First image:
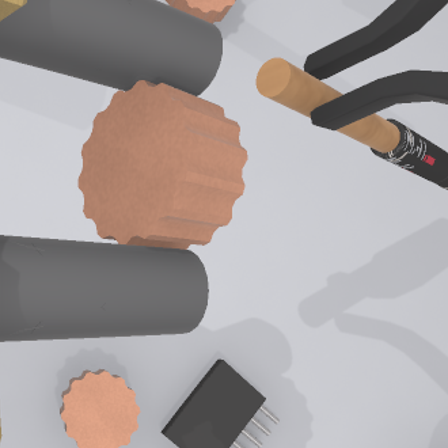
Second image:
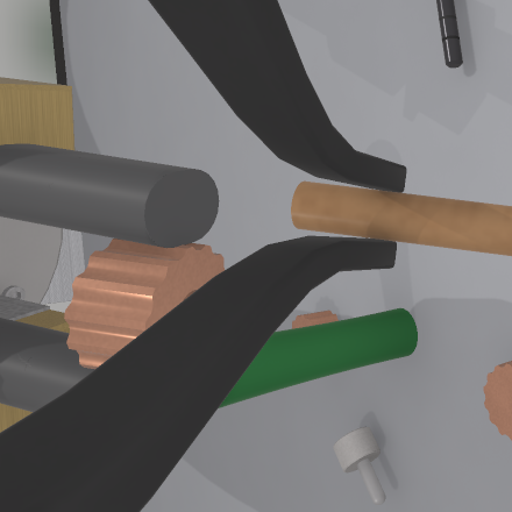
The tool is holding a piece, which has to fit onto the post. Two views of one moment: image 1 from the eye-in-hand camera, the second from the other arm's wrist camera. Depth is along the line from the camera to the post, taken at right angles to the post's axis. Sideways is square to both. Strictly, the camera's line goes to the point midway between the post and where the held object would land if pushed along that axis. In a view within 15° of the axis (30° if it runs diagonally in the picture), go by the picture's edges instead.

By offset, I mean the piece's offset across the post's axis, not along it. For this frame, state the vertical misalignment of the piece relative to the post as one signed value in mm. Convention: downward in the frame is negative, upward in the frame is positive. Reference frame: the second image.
-21 mm

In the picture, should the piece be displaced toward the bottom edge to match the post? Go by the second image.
No

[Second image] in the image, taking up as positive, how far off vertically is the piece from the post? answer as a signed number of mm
-21 mm

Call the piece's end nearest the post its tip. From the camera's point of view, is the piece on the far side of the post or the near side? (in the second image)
The far side

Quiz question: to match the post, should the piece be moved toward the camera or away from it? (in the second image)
Toward it

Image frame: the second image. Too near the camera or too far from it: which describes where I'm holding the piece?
Too far from it.
